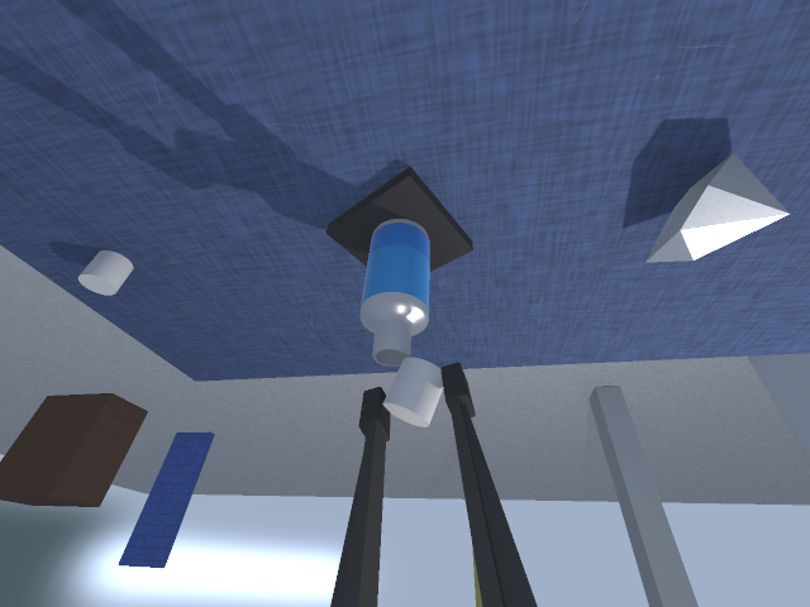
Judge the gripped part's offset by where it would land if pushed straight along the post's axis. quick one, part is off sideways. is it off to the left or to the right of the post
to the right
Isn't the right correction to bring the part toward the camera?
Yes
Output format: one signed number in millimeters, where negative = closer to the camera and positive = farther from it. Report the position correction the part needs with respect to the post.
-2.4
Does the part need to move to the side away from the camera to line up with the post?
No
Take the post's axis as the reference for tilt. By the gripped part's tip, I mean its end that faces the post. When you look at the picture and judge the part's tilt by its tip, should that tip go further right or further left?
The tip should go further left.
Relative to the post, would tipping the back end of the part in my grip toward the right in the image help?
Yes
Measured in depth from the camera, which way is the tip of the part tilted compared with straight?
Toward the camera
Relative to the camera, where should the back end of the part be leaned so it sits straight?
Toward the camera
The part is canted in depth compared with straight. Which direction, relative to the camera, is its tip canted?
Toward the camera
